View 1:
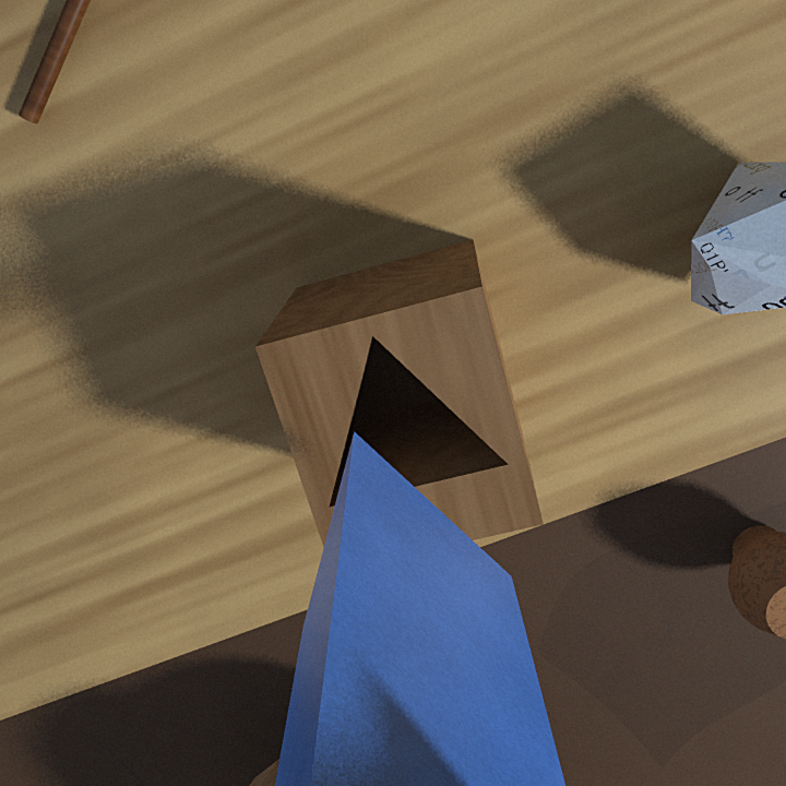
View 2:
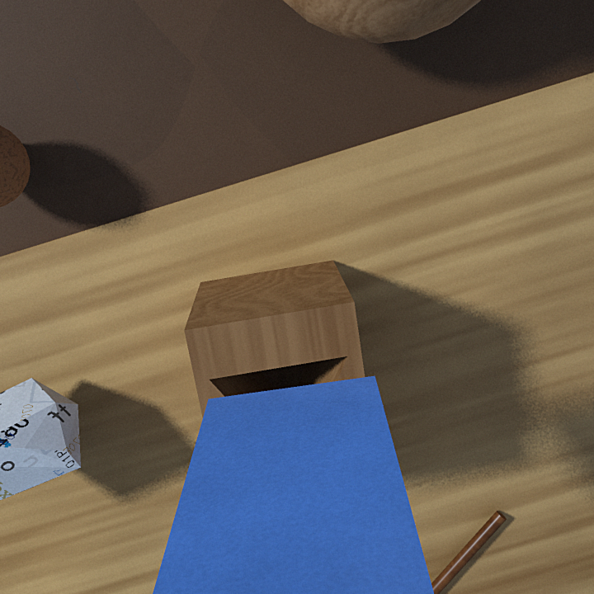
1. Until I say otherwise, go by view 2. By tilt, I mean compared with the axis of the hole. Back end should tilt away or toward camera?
toward

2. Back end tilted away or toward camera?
away

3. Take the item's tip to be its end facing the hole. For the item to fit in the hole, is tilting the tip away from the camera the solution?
Yes

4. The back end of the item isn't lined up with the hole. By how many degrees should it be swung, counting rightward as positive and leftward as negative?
+3°

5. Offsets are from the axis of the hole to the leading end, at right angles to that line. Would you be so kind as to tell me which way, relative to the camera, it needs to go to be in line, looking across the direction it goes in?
Away from the camera

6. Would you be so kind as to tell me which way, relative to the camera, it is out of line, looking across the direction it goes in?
Toward the camera

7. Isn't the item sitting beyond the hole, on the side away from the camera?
No

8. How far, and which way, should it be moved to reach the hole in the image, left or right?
3 mm left

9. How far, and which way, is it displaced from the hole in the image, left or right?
3 mm right

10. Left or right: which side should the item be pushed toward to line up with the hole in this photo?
left
